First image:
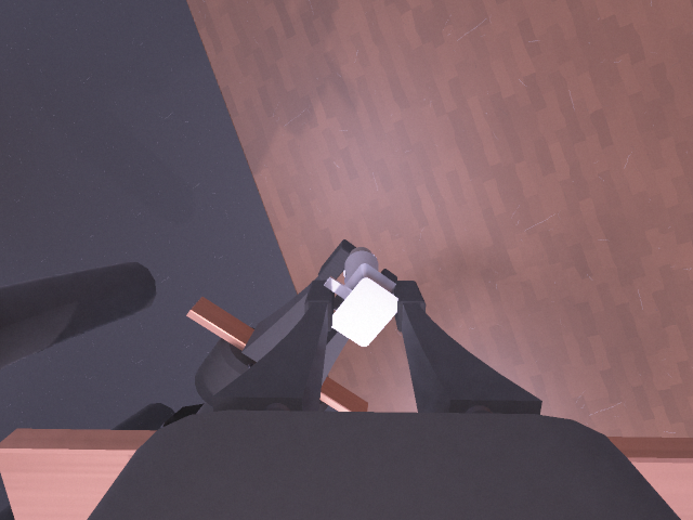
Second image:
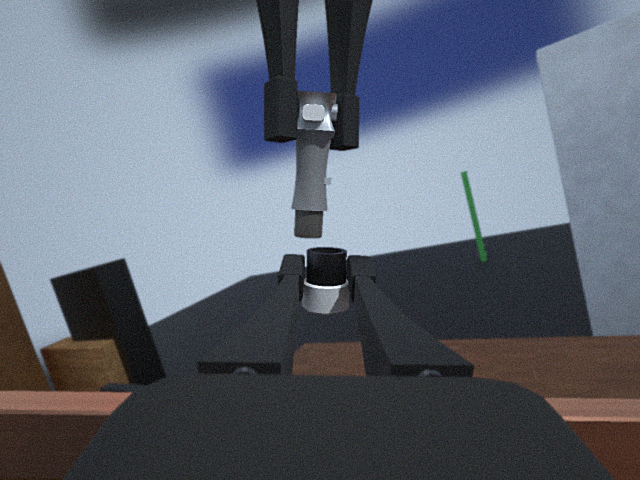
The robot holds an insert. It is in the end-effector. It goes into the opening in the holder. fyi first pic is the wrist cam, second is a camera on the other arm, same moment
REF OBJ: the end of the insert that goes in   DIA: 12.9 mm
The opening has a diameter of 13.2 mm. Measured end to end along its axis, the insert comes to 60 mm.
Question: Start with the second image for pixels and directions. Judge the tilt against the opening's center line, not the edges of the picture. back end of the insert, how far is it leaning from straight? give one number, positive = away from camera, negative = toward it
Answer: +2°
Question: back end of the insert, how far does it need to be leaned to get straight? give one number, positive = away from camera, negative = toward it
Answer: -2°
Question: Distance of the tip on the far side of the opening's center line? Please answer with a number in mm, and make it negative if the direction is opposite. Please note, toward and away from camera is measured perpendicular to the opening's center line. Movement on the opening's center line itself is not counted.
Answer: +11.8
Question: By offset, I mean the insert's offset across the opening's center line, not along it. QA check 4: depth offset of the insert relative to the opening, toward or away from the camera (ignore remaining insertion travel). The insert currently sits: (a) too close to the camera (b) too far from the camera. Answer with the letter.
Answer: b
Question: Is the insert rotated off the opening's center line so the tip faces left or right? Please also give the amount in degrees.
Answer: 2° left
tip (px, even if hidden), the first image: (360,258)
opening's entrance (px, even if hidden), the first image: (360,281)
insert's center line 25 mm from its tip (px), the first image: (362,277)
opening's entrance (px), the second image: (326,250)
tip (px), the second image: (307,236)
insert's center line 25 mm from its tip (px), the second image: (310,181)
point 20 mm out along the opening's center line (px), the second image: (327,203)
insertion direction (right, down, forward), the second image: [-0.02, 0.99, 0.16]
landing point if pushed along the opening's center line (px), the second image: (307,245)
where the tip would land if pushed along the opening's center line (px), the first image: (361,255)
